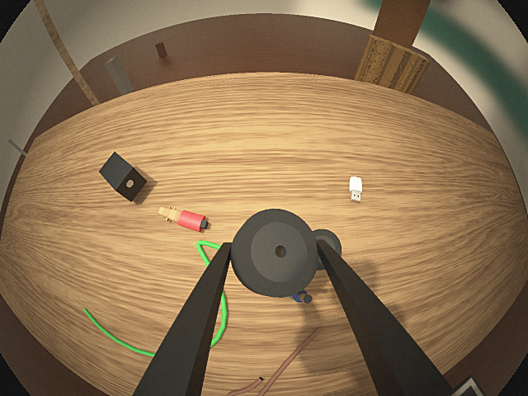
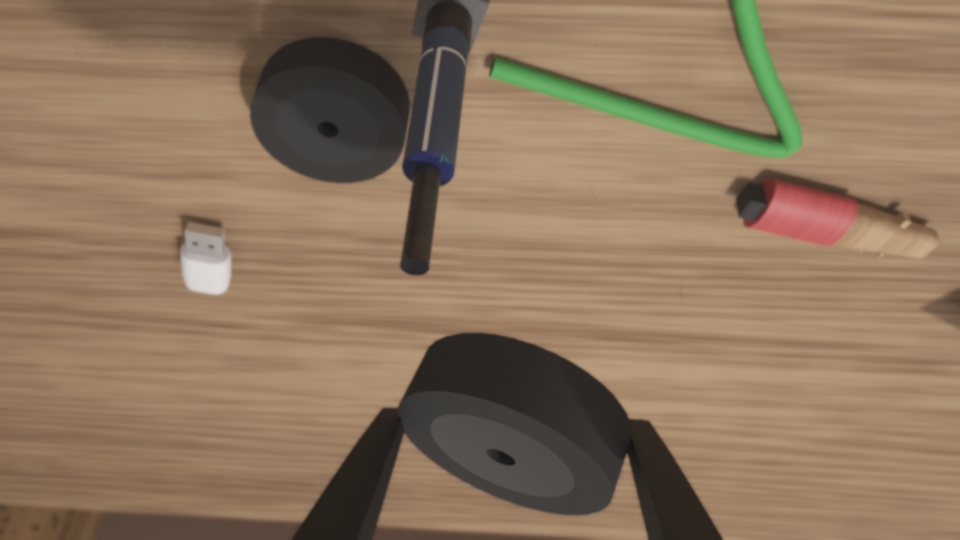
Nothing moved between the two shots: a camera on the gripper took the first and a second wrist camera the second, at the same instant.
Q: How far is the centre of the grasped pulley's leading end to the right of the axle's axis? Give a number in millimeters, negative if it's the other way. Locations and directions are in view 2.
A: +22.3
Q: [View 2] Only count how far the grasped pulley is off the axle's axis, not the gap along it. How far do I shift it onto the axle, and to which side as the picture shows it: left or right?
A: 22.3 mm to the left
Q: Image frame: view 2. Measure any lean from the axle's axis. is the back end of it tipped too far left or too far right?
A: left
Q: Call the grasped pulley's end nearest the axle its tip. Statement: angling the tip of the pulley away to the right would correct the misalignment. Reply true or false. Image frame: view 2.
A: false
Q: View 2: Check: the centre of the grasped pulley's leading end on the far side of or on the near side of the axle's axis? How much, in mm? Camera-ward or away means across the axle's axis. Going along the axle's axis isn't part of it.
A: far side, 24.2 mm
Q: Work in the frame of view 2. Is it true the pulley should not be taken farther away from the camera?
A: Yes
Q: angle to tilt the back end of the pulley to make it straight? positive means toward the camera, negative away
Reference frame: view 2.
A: +3°
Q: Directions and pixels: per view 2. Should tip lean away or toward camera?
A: away
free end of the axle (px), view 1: (307, 299)
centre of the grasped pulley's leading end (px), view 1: (270, 255)
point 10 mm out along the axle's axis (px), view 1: (312, 301)
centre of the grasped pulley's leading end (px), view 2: (525, 397)
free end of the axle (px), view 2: (414, 266)
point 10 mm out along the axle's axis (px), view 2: (407, 313)
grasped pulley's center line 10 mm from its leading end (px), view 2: (507, 442)
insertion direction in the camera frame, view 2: [0.06, -0.79, 0.61]
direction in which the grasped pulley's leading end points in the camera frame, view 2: [0.38, -0.75, 0.54]
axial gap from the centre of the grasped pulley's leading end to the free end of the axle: 10.7 mm
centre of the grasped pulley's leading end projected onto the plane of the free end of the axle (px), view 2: (527, 349)
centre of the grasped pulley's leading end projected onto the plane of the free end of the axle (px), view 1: (269, 257)
